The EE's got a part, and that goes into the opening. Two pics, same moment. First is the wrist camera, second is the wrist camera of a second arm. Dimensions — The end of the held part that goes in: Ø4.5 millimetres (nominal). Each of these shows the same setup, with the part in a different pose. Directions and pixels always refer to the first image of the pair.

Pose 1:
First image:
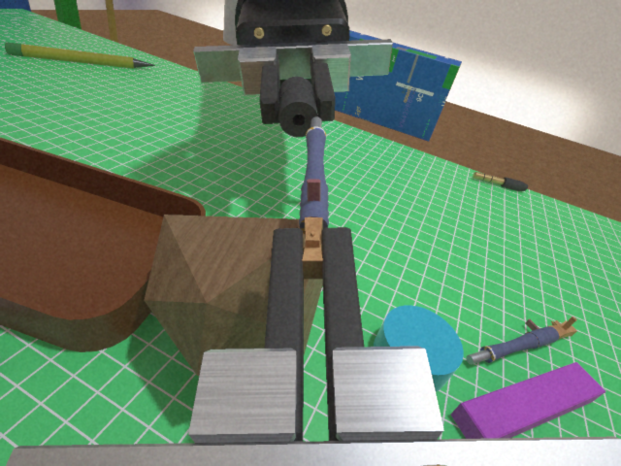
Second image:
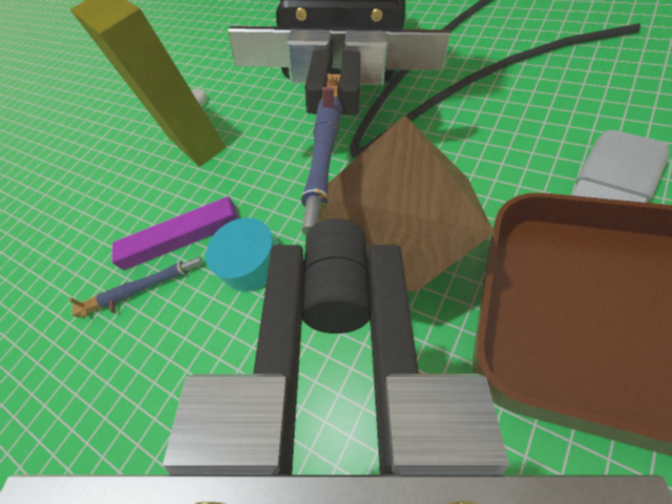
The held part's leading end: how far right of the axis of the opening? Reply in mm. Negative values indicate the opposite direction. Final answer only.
+7.1
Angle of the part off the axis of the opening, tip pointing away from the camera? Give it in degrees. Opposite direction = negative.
+3
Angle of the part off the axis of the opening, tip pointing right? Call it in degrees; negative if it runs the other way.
+5
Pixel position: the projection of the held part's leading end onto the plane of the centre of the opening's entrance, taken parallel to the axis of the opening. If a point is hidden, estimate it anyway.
x=315, y=118
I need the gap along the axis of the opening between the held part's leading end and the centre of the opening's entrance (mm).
2.7

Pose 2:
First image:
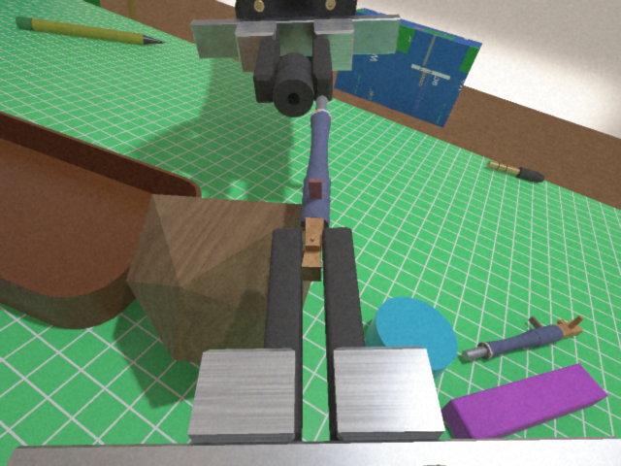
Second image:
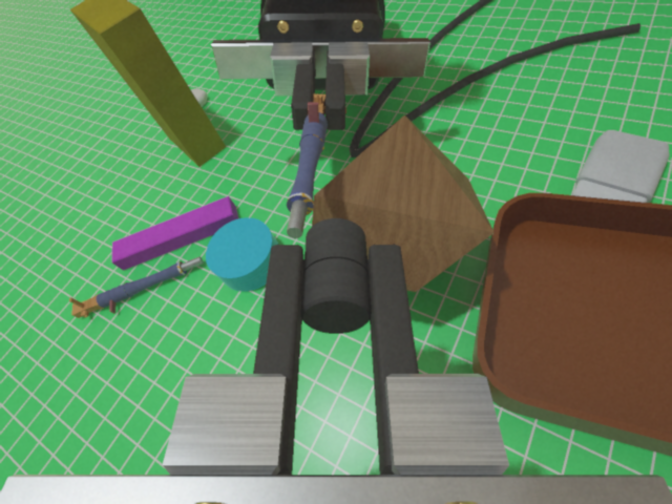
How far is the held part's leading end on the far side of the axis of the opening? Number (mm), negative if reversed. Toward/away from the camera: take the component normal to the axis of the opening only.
-0.4
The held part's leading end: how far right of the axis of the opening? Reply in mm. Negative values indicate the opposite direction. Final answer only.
+11.2
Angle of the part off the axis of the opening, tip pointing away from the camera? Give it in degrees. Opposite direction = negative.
-3
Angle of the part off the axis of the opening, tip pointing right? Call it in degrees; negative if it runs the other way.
+4
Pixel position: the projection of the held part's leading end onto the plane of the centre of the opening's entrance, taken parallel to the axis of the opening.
x=321, y=97
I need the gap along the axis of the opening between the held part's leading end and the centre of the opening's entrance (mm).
2.3
